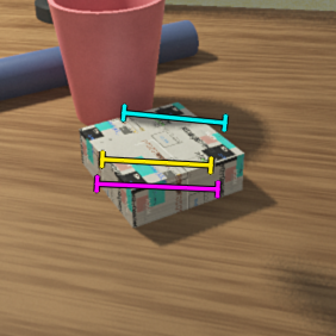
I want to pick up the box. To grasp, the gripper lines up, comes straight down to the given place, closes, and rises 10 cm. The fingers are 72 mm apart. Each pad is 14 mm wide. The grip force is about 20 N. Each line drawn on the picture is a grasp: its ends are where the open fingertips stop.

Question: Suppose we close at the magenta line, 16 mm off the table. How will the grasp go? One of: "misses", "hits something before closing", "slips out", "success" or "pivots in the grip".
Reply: slips out
